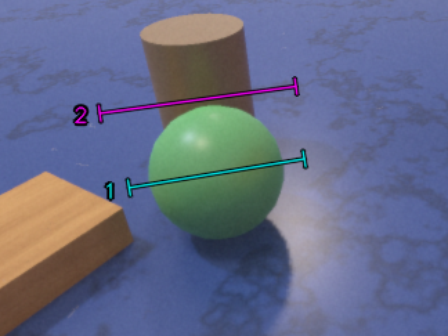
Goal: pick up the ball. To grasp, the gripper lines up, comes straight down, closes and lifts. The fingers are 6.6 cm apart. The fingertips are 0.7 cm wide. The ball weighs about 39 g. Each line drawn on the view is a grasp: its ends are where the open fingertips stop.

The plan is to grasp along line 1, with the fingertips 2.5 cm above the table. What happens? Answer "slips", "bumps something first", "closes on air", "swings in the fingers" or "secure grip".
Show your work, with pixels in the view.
Open fingertips: (129, 187) and (304, 158)
Way in: clear.
The fingers overlap it by 2.5 cm from their tips.
Width at the pads: 4.9 cm
Once gripped, the pads press on it head-on.
Weight: about 39 g
Center of mass: (218, 172), 0.0 cm horizontally from the middle of where it's gripped
The pads can hold that.
Answer: secure grip
